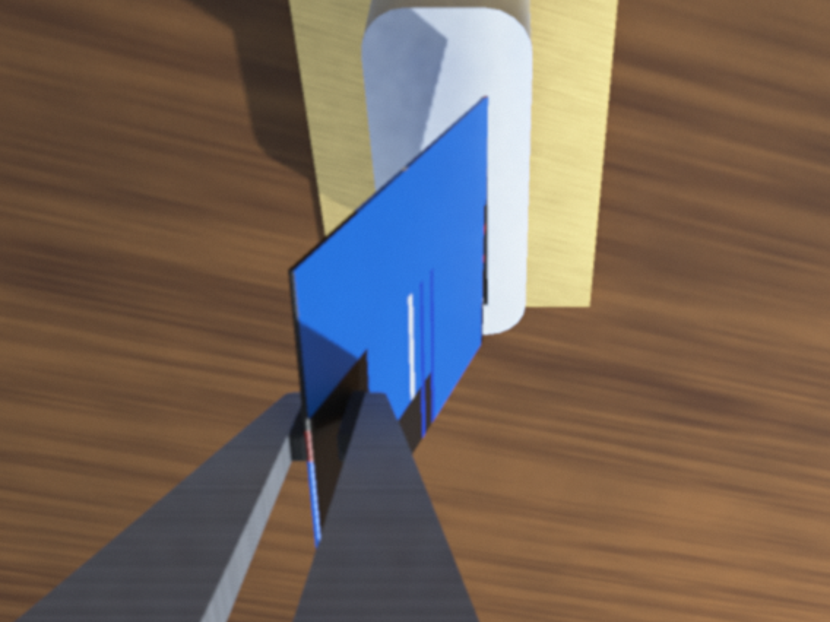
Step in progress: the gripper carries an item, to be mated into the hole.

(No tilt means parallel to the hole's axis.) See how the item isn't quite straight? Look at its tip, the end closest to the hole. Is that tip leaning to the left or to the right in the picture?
Right
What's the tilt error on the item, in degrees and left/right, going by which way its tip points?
16° right
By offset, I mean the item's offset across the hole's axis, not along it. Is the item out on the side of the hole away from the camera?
No
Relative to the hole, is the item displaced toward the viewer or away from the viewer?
Toward the viewer
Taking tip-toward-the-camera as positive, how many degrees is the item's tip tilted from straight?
-13 degrees
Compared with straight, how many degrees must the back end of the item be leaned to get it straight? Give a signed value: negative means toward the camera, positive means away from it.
+13°
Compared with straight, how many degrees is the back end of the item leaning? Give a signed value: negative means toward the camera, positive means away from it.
-13°
